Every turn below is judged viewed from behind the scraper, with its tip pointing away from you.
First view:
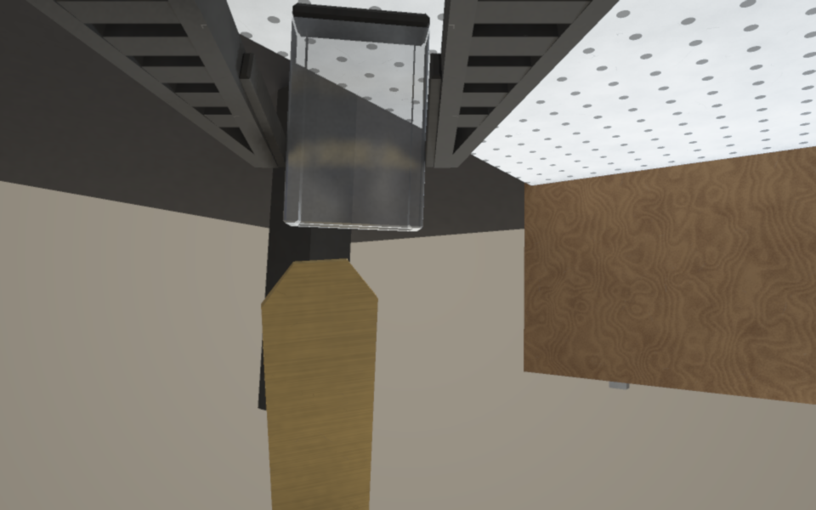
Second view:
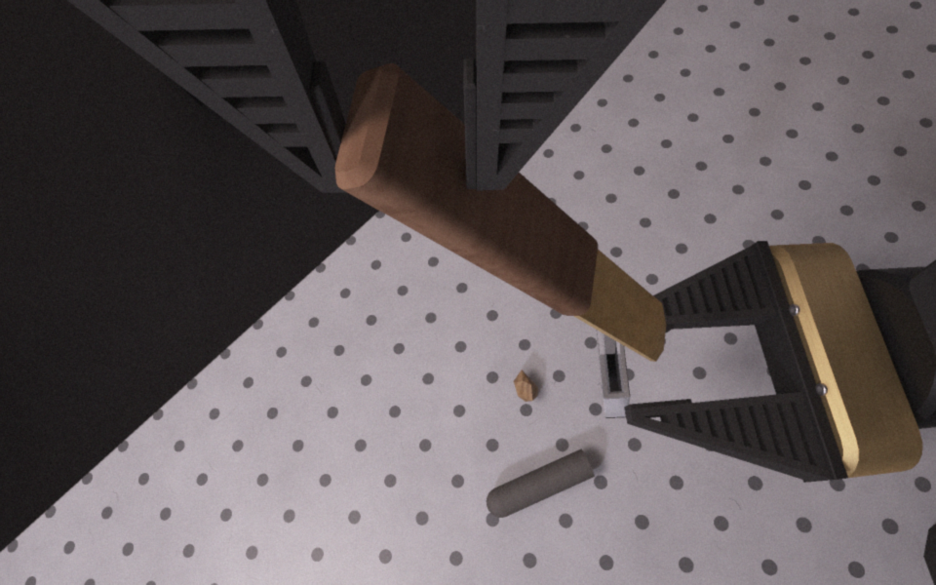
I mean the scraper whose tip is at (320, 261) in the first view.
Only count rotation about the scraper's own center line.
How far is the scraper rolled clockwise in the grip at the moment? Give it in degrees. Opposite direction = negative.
+13
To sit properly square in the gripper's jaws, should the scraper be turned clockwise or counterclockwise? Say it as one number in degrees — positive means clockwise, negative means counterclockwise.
-13
